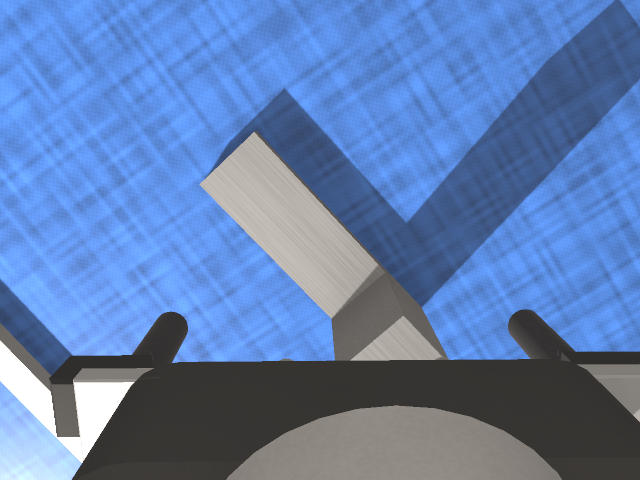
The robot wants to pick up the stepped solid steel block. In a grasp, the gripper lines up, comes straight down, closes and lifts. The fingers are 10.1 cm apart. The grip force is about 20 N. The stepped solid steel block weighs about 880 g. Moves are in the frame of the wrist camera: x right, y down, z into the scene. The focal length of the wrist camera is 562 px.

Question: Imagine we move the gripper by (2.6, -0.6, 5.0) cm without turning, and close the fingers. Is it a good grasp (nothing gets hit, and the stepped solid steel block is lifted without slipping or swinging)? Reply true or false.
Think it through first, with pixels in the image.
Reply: Open fingertips: (282, 294) and (531, 292)
Their height above the table: 6.1 cm
Way in: clear.
Between the pads: nothing. They close 0.2 cm to the side of it.
Answer: false

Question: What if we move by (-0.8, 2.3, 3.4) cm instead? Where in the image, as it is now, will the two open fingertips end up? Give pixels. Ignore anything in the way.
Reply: (187, 373) and (456, 371)

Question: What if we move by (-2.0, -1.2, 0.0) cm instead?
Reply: (123, 289) and (443, 287)
